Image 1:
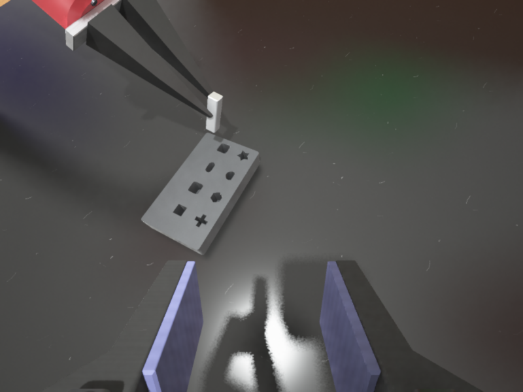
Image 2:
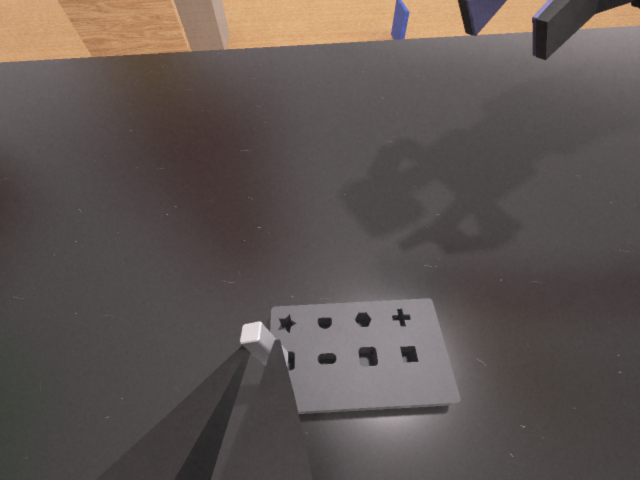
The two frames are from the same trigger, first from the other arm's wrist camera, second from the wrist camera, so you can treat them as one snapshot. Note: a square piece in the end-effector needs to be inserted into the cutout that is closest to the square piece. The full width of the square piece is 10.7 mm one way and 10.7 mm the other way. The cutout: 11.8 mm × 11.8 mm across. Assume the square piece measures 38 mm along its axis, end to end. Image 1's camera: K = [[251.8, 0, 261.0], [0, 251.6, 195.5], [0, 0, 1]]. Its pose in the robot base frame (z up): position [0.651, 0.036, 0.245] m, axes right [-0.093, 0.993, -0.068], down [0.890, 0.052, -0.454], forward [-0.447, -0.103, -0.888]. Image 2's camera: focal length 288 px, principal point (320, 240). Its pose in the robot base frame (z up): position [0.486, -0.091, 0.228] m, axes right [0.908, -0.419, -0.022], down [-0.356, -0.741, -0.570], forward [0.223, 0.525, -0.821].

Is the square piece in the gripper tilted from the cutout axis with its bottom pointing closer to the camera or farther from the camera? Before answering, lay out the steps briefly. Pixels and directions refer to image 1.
Bottom at (212, 128)
30 mm back along its center line: (214, 103)
If it were straight, that would be at (204, 106)
The difference has a component of 1.2 px farther from the camera
At about 0.76 px/mm, that's 1.2 / 0.76 = 1.6 mm
Its upper end leans asin(1.6 / 30) = 3° that way, so its bottom points closer to the camera
Answer: closer

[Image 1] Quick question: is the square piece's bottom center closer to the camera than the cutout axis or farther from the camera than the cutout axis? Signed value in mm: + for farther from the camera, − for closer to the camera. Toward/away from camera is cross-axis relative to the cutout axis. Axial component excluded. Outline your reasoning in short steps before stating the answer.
Image 1: bottom at (212, 128), cutout at (223, 148)
Image 2: bottom at (279, 361), cutout at (285, 360)
Let g be the gap along the axis, d the offset away from image 1's camera, and s the offset to the right in image 1
s ≈ -4.5 mm
In image 1 it looks 22.1 mm out along the axis: 0.64 g + 0.77 d + 0.01 s = 22.1
In image 2 it looks -3.2 mm across the axis (right is positive): -0.96 d - 0.29 s = -3.2
Solving: g = 29.0 mm, d = 4.7 mm
Answer: 4.7

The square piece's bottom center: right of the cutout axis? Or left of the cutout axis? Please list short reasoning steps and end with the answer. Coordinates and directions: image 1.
Bottom at (212, 128), cutout at (223, 148)
Gap along the axis ≈ 29.0 mm
Pushed straight in, it lands at (218, 146)
Its miss has a component of 4.0 px left
Scale that way ≈ 0.89 px/mm
Offset = 4.0 / 0.89 = 4.5 mm
Answer: left

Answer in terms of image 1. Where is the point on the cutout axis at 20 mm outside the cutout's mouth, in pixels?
(219, 136)

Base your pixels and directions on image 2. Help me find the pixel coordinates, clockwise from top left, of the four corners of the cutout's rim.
(277, 352), (294, 351), (294, 369), (276, 370)

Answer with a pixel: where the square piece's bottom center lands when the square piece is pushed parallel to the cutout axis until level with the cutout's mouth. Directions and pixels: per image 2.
(285, 371)
